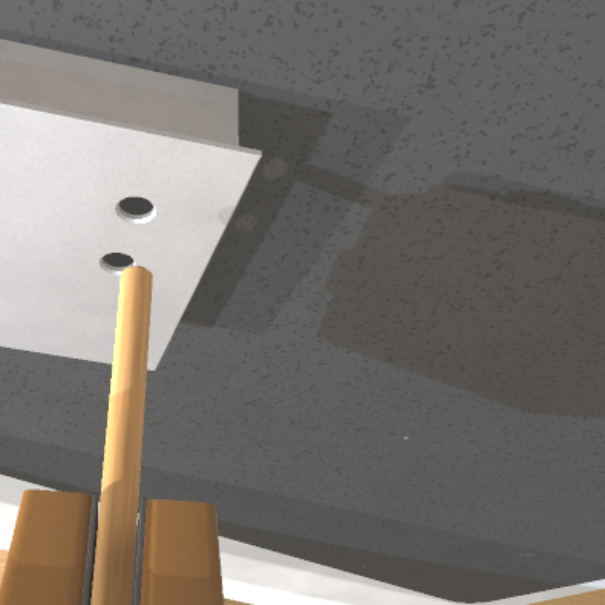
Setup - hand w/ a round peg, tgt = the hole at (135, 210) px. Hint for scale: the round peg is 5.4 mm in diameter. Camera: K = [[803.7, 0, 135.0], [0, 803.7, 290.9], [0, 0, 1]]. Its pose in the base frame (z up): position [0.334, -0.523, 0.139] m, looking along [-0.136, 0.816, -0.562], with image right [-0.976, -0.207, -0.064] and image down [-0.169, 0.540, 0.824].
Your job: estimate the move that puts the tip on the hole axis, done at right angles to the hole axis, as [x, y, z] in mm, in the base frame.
[0.0, 7.2, 0.0]
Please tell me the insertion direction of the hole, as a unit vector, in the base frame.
[0.00, 0.00, -1.00]
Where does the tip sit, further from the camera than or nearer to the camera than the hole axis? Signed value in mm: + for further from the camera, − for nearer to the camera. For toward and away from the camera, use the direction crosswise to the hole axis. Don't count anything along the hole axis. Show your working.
Tip at (137, 272), hole at (135, 210)
Gap along the axis ≈ 19.4 mm
Pushed straight in, it lands at (143, 185)
Its miss has a component of 25.0 px nearer to the camera
Scale that way ≈ 3.53 px/mm
Offset = 25.0 / 3.53 = 7.1 mm
So: -7.1
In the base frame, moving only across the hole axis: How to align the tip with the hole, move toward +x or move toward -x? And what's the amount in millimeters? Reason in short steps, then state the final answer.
Move to the right ≈ -1.1 mm, along [-0.99, -0.16, 0.00]
Move further from the camera ≈ 7.1 mm, along [-0.16, 0.99, 0.00]
x: -1.1 × -0.99 + 7.1 × -0.16 = 0.0 mm
So: 0.0 mm
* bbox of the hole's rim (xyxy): [118, 198, 153, 221]
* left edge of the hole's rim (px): (118, 208)
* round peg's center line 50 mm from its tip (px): (113, 573)
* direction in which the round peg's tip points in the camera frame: [0.06, -0.82, 0.56]
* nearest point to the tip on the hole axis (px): (128, 294)
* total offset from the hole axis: 7.2 mm
